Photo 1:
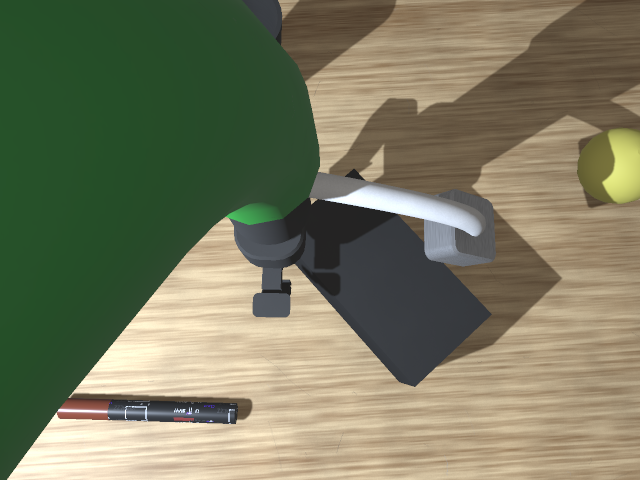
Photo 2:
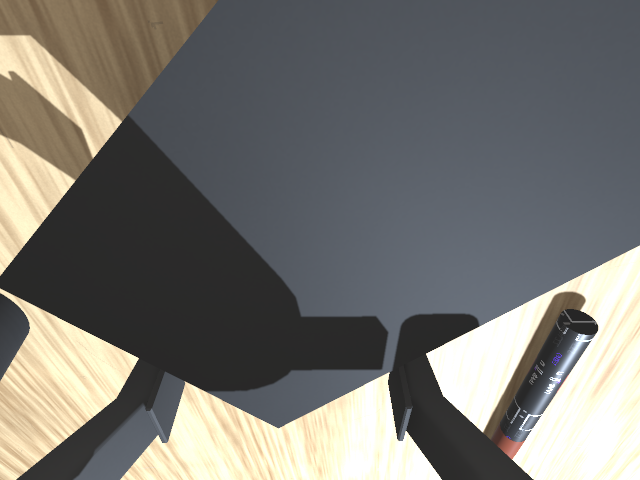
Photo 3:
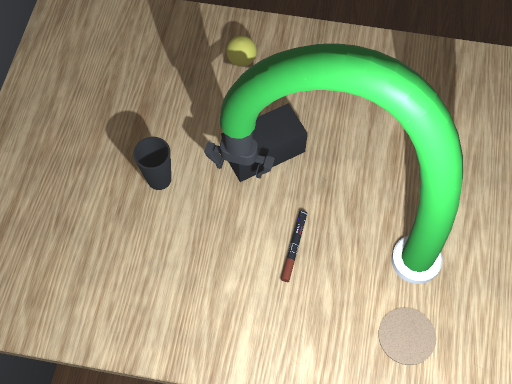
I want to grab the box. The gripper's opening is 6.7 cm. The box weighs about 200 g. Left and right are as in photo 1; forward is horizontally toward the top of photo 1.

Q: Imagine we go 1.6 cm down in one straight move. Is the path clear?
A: Yes
